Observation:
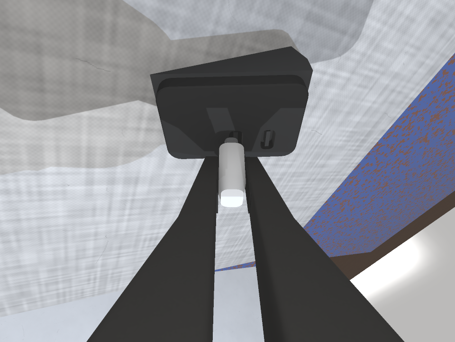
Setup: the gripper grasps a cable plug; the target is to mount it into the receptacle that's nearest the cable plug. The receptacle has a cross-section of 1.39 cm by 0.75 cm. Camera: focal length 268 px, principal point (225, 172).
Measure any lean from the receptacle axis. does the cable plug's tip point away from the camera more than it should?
no
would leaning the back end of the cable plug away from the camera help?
no
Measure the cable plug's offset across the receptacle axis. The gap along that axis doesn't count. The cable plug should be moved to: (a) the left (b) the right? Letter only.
b
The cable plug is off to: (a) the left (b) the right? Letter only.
a
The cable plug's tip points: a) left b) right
b
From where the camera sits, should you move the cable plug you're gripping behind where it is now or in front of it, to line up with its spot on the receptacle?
In front
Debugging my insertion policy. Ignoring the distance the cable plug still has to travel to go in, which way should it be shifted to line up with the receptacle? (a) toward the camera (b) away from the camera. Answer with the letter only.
a
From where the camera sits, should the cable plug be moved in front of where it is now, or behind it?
in front
